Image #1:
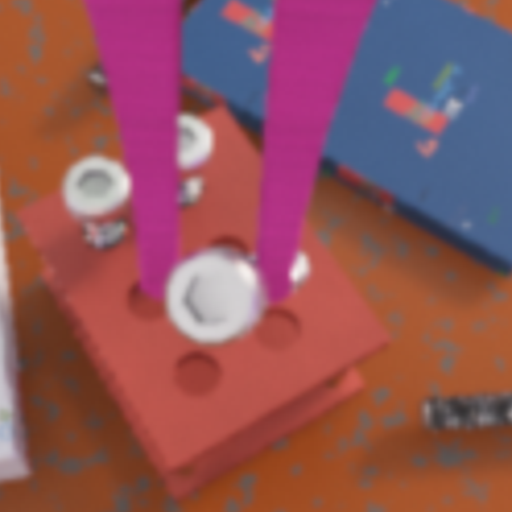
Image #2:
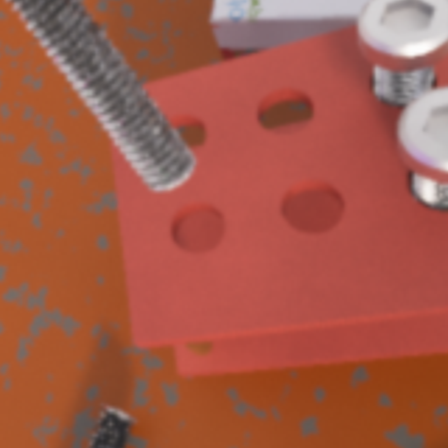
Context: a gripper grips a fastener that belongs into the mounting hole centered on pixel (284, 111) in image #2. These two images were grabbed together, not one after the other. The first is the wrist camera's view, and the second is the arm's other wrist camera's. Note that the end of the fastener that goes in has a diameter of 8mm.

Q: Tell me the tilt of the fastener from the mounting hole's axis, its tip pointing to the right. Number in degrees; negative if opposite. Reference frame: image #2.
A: 11

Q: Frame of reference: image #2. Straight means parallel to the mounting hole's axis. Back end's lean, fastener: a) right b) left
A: b

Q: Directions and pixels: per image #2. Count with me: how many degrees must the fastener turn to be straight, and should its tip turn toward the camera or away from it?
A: 31 degrees, away from the camera.

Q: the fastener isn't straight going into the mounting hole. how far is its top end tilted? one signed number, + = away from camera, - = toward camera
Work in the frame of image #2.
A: +31°

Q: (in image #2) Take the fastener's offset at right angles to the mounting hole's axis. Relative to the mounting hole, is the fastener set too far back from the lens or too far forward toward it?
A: Too far forward toward the lens, 17.3 mm.

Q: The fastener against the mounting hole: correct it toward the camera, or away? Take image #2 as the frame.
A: away
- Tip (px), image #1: (286, 269)
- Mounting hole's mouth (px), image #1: (149, 299)
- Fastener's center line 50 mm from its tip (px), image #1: (209, 298)
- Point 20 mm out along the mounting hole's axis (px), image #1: (143, 257)
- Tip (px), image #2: (172, 173)
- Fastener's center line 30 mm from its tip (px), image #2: (50, 8)
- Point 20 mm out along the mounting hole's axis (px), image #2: (270, 49)
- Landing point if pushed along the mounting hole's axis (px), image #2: (207, 230)
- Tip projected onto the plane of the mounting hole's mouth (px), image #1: (275, 319)

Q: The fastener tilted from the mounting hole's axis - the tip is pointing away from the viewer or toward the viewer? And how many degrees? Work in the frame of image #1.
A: Away, 29 degrees

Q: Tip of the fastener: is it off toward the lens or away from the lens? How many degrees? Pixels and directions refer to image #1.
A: Away from the lens, 29°
